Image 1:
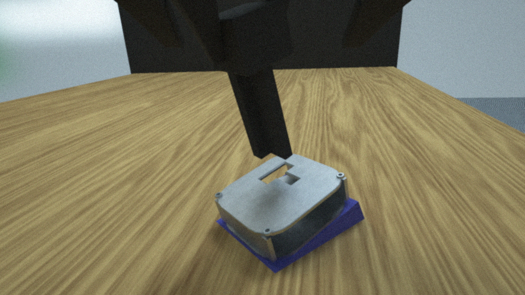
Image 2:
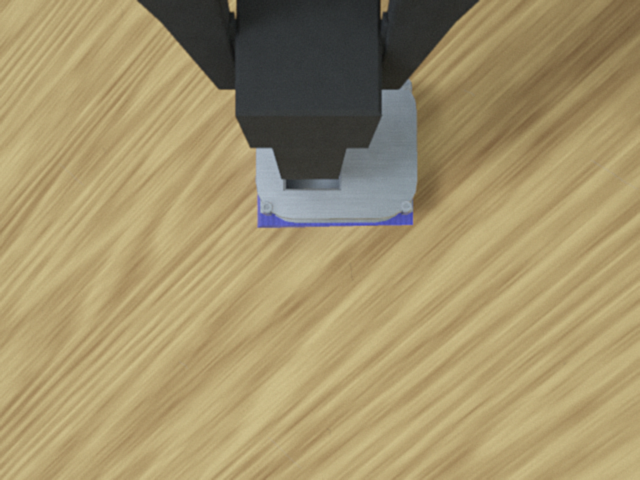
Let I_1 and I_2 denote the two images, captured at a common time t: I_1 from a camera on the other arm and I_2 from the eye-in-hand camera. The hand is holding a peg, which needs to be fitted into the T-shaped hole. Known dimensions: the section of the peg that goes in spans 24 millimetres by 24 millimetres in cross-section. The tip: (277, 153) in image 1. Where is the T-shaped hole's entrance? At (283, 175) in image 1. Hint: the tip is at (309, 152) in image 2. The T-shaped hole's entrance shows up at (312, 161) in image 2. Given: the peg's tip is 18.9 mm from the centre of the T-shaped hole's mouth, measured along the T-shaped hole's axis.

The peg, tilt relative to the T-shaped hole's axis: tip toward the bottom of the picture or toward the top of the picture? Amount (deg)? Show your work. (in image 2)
Tip at (309, 152)
50 mm back along its center line: (309, 110)
If it were straight, that would be at (301, 117)
The difference has a component of 7.1 px toward the top of the picture
At about 3.11 px/mm, that's 7.1 / 3.11 = 2.3 mm
Its rear end leans asin(2.3 / 50) = 3° that way, so its tip points toward the bottom of the picture
Answer: down, 3°

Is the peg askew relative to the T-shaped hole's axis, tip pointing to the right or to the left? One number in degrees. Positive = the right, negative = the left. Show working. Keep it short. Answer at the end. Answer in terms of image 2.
Tip at (309, 152)
50 mm back along its center line: (309, 110)
If it were straight, that would be at (301, 117)
The difference has a component of 8.1 px to the right
At about 3.13 px/mm, that's 8.1 / 3.13 = 2.6 mm
Its rear end leans asin(2.6 / 50) = 3° that way, so its tip points to the left
Answer: -3

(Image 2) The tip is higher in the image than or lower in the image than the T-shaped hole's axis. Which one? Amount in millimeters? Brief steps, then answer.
Tip at (309, 152), T-shaped hole at (312, 161)
Gap along the axis ≈ 18.9 mm
Pushed straight in, it lands at (312, 161)
Its miss has a component of 0.0 px toward the bottom of the picture
Scale that way ≈ 2.15 px/mm
Offset = 0.0 / 2.15 = 0.0 mm
Answer: 0.0 mm
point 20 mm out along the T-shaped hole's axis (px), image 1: (277, 151)
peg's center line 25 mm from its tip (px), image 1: (269, 122)
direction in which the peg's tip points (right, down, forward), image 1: [0.24, 0.82, 0.53]
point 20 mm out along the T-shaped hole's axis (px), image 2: (309, 151)
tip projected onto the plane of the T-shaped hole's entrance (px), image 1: (283, 175)
